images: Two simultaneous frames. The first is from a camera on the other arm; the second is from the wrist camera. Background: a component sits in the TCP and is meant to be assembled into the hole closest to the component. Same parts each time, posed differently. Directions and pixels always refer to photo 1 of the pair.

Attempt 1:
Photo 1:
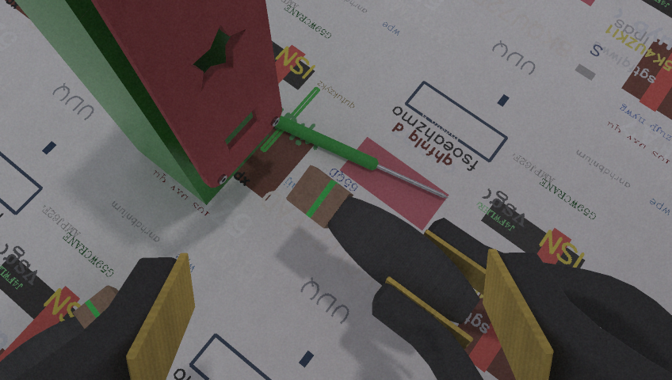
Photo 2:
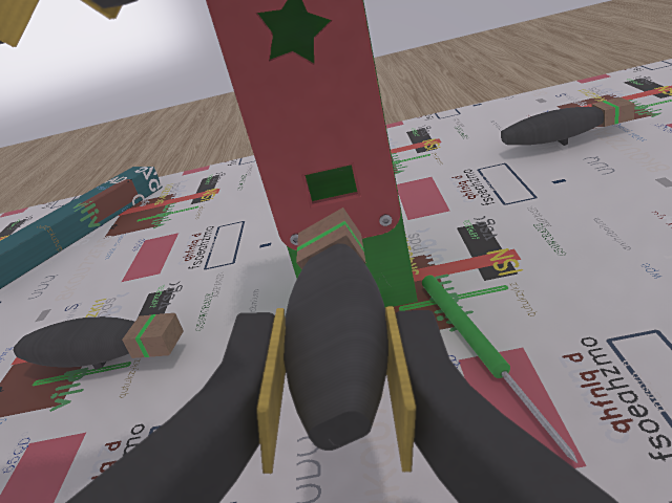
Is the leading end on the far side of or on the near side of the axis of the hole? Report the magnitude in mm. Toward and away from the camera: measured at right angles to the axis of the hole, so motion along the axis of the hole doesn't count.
far side, 1.6 mm
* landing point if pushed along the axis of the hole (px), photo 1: (240, 136)
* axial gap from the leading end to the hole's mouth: 28.0 mm

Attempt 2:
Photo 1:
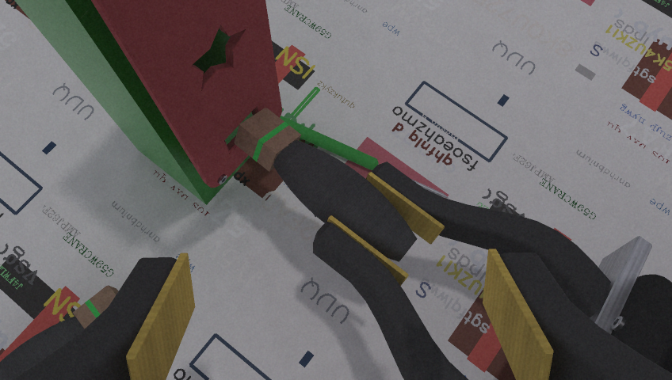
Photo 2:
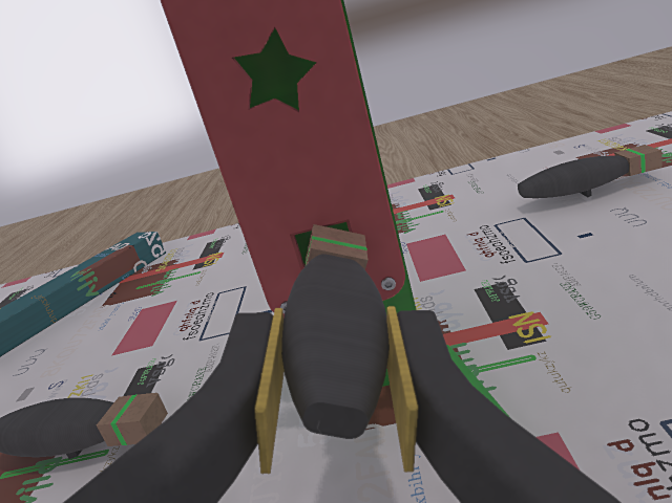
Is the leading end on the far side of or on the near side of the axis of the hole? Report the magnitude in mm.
far side, 0.9 mm
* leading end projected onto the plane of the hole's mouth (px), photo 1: (249, 124)
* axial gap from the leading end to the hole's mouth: 0.3 mm
